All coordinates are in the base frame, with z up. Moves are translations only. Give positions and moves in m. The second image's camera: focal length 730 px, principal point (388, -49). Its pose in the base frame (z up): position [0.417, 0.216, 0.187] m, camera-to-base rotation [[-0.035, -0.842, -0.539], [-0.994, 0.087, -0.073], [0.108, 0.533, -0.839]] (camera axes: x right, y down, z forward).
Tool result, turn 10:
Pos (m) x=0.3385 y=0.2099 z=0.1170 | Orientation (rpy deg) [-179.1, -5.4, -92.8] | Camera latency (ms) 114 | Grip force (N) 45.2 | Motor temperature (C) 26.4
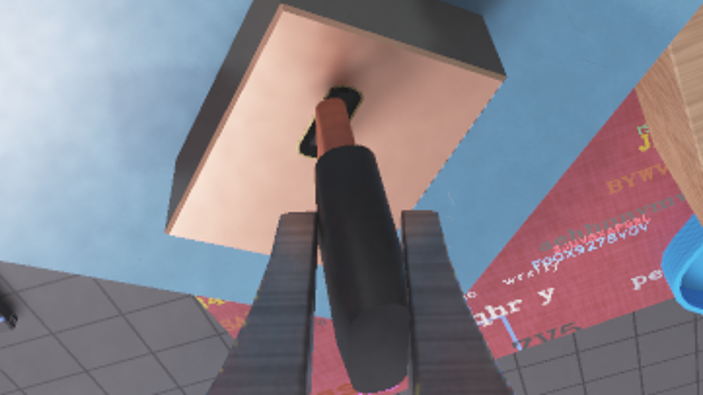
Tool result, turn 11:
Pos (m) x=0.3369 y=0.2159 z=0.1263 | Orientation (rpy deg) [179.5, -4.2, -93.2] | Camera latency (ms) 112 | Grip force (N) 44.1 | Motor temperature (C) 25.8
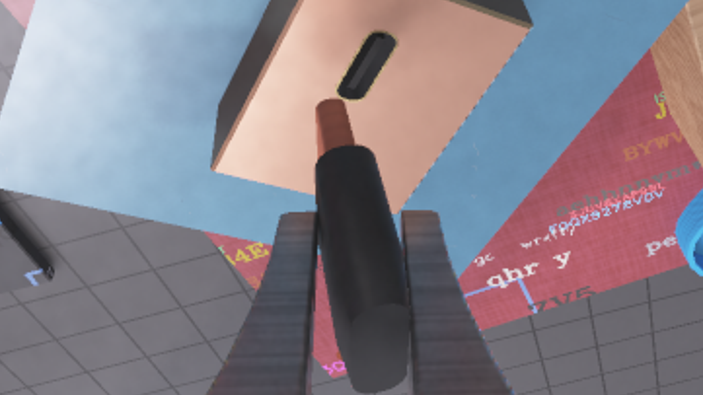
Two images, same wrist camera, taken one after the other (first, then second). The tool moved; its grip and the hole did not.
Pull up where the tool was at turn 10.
x=0.3385 y=0.2099 z=0.1170

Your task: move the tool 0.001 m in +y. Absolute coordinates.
x=0.3369 y=0.2169 z=0.1263
